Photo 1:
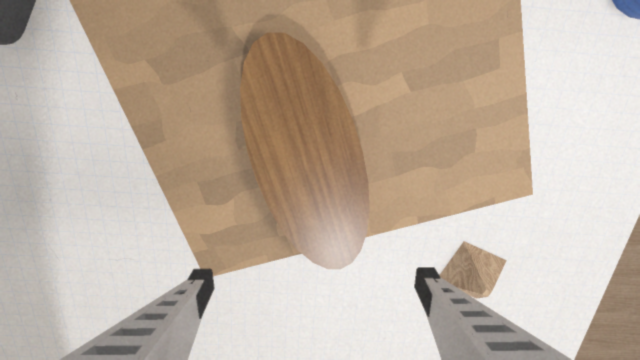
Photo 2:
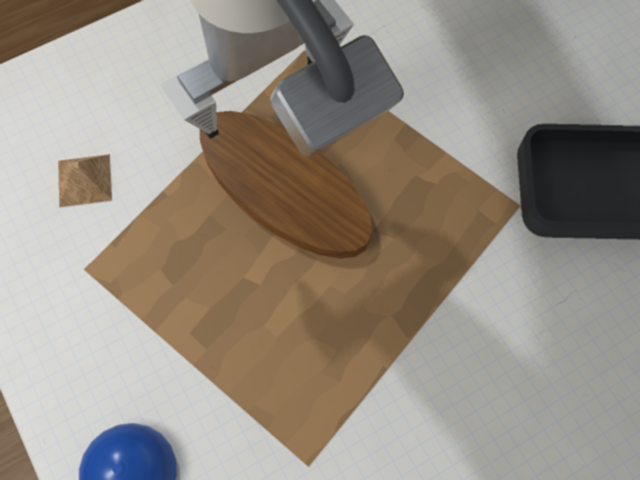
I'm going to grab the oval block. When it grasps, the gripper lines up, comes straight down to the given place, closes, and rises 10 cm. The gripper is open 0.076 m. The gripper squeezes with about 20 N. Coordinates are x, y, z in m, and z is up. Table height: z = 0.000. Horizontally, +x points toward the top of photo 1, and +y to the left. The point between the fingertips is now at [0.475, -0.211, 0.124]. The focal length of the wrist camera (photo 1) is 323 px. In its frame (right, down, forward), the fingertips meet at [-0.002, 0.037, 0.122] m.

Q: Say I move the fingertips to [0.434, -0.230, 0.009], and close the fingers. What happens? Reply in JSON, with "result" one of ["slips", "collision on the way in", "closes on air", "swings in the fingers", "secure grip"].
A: {"result": "collision on the way in"}

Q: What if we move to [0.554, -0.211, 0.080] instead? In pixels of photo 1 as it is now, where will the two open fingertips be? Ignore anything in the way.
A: [223, 57] and [403, 58]

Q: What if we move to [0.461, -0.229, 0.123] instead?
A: [264, 307] and [455, 306]

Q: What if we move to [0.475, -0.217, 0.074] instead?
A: [252, 218] and [397, 218]

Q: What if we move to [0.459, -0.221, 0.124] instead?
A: [244, 312] and [435, 310]

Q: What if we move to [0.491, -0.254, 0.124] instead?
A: [329, 239] and [537, 238]

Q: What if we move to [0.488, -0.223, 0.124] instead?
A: [244, 247] and [452, 246]

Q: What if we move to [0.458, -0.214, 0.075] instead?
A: [249, 249] and [390, 248]
